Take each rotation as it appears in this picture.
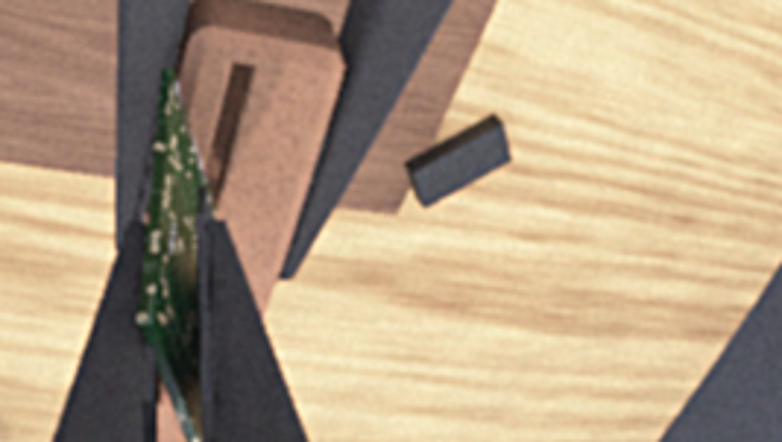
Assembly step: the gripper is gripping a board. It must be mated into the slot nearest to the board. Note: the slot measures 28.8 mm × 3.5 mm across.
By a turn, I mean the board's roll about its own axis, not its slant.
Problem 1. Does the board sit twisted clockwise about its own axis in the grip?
No
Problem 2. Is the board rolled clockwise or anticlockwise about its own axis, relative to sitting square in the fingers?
Anticlockwise
